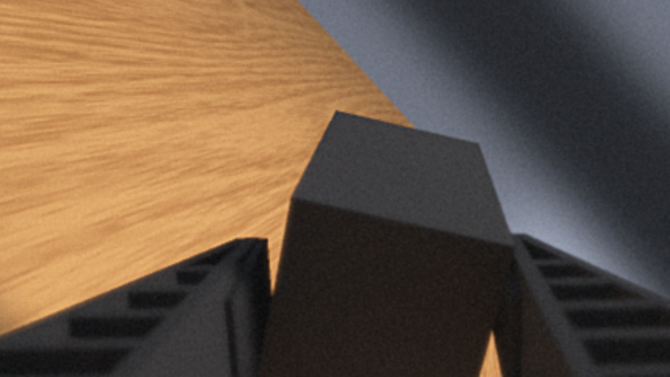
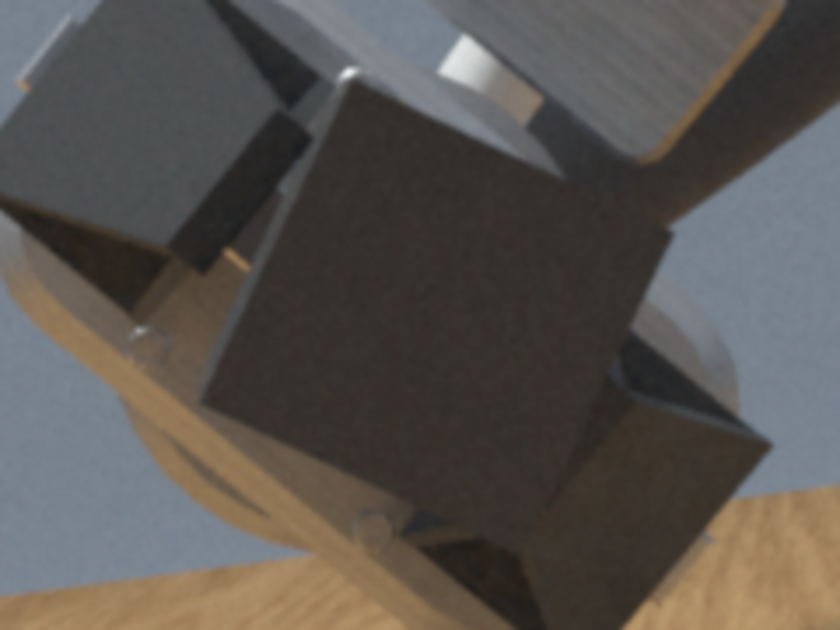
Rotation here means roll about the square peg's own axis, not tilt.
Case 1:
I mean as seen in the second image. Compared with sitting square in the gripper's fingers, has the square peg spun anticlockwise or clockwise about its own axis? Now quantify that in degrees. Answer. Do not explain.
Anticlockwise, 14°
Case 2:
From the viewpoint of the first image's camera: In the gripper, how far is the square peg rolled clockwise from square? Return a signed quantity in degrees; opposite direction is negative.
14
